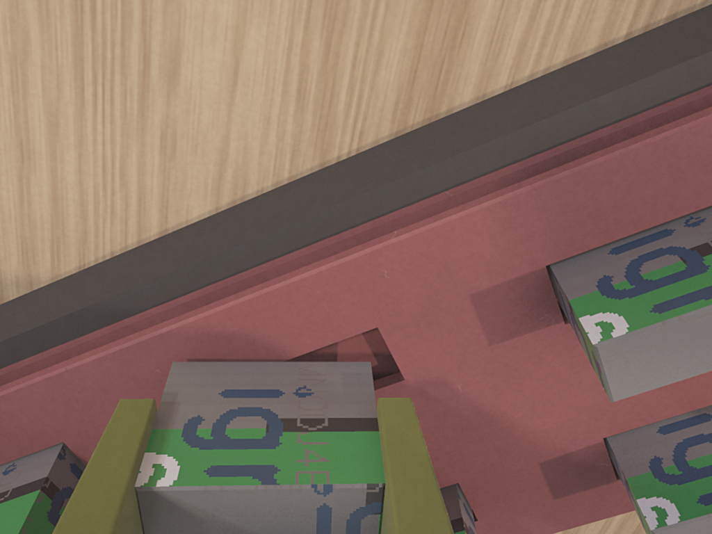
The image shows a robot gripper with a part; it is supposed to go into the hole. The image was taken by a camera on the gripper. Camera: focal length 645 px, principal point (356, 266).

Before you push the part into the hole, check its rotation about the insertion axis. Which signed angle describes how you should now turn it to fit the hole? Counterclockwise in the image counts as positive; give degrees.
+26.2°
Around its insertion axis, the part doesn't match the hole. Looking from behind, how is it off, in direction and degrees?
Clockwise by 26.2°
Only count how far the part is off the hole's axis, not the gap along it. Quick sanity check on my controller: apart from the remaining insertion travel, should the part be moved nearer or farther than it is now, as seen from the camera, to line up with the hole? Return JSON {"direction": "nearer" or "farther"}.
{"direction": "farther"}
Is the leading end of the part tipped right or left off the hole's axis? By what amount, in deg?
2.0° left
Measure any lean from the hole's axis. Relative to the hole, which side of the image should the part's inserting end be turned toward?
Right
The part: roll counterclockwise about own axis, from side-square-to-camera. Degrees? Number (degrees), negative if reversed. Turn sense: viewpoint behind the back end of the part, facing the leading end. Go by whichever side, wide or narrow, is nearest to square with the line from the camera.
4.8
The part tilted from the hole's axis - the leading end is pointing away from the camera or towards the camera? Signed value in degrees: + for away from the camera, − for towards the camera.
1.0
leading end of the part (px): (273, 386)
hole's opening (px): (301, 386)
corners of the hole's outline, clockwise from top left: (198, 392), (377, 327), (405, 380), (233, 439)
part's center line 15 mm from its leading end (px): (266, 466)
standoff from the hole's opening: 2 mm
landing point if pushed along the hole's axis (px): (274, 378)
